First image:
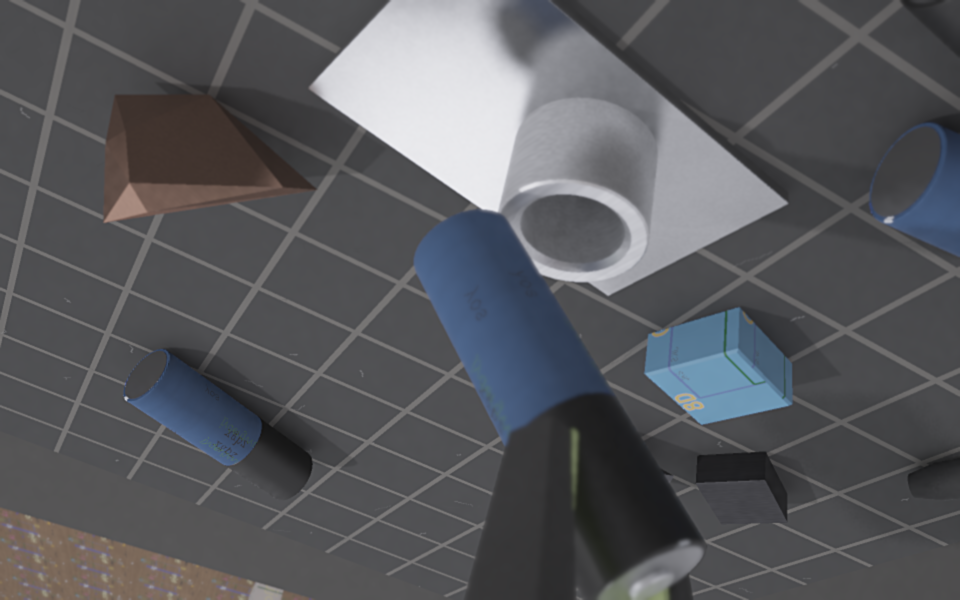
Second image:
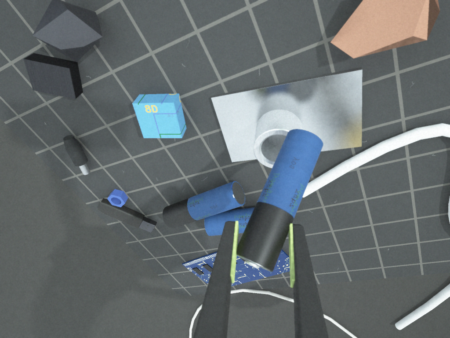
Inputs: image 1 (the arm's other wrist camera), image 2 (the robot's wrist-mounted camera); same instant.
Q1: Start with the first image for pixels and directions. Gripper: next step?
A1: Tilt the held battery's back end 34 degrees to the left and 6 degrees further from the camera, pivoting on its tip. Shift the held battery 18 mm to the right. Then guide it straight in.
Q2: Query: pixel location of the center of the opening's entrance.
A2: (571, 235)
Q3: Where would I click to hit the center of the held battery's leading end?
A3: (462, 246)
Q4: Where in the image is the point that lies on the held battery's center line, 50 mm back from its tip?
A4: (597, 487)
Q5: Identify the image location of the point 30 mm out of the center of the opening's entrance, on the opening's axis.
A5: (546, 377)
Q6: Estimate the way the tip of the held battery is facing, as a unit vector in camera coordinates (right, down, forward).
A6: [-0.40, -0.73, 0.56]
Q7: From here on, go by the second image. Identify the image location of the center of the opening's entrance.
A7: (278, 150)
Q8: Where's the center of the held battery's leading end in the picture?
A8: (305, 139)
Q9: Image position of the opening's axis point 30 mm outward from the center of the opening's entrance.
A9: (276, 188)
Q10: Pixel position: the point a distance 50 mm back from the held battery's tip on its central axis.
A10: (266, 231)
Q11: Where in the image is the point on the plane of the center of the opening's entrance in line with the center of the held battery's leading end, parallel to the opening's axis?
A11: (304, 130)
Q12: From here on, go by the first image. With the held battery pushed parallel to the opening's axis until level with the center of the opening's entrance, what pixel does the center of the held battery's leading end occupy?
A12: (470, 214)
